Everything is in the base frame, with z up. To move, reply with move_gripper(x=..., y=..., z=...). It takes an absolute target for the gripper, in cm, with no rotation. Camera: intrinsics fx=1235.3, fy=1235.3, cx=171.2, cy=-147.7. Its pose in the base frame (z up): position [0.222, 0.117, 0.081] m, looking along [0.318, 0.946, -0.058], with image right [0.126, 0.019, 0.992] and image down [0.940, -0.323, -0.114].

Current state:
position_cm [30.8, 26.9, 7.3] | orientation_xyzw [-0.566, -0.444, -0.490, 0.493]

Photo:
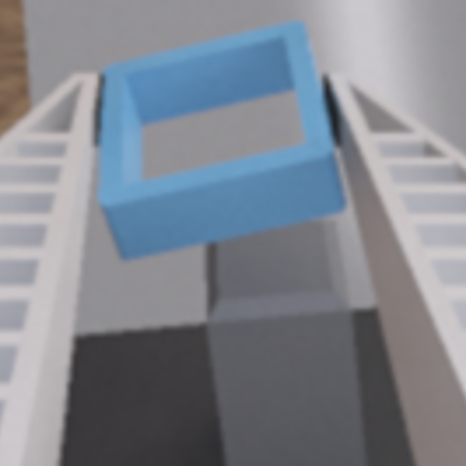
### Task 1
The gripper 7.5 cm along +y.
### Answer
move_gripper(x=30.8, y=34.4, z=7.3)

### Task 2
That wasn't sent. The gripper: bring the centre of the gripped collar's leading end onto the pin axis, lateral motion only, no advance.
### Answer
move_gripper(x=30.8, y=26.7, z=7.8)
